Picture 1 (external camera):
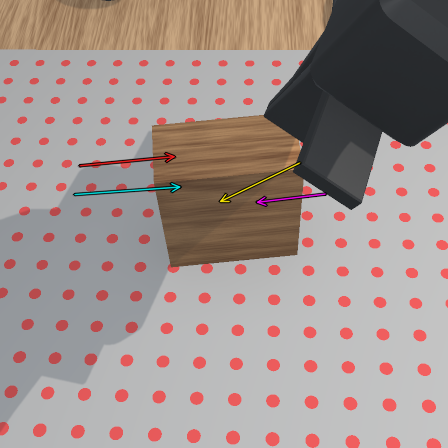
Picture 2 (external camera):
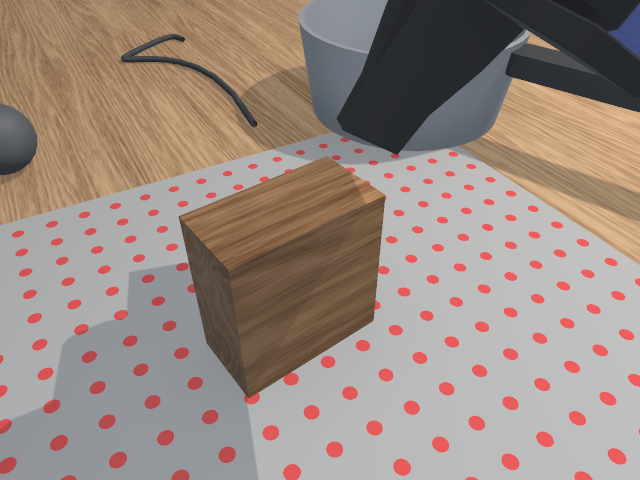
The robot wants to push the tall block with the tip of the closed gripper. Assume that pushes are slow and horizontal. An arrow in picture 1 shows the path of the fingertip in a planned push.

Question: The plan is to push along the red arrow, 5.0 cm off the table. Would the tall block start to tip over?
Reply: No
